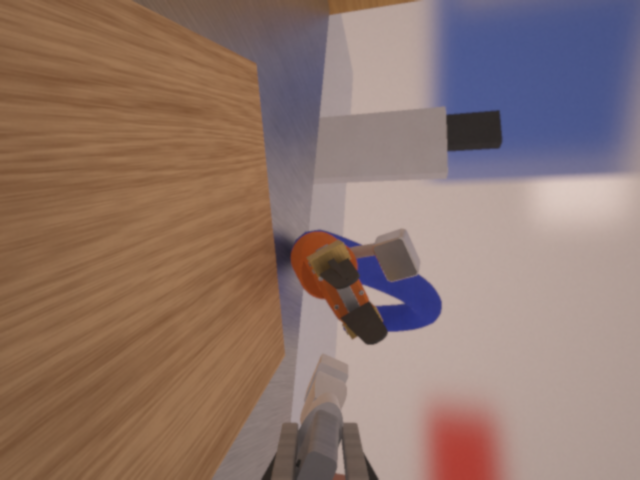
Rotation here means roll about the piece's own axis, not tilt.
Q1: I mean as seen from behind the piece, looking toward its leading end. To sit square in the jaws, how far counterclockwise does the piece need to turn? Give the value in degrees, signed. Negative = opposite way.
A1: +23
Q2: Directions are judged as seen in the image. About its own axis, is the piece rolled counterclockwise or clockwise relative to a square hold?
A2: clockwise
